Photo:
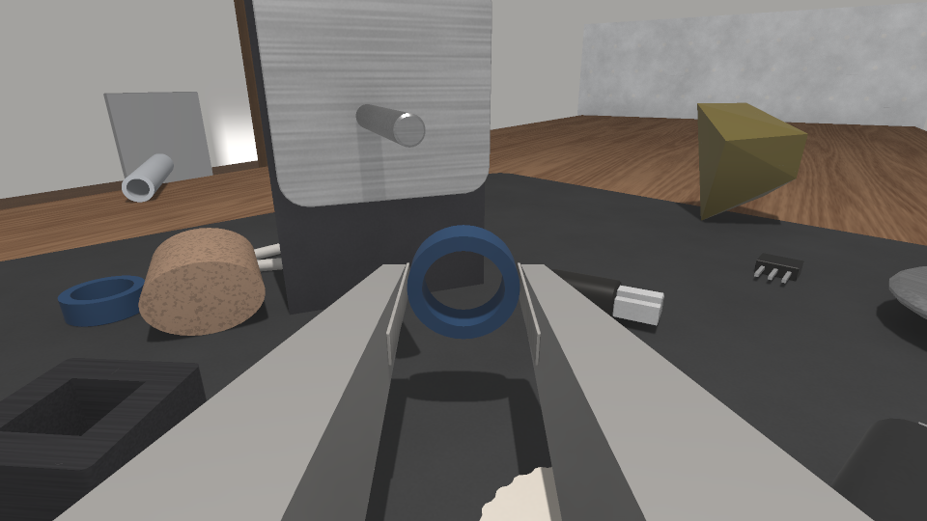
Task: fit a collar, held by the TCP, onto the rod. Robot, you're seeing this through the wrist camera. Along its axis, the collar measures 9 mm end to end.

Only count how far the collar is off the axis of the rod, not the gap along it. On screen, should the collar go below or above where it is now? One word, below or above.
above
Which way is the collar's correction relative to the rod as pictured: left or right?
Left
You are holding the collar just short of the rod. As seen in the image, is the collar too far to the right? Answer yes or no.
Yes
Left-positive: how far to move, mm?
10.7 mm
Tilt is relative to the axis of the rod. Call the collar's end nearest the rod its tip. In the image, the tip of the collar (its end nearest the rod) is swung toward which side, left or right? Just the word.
right
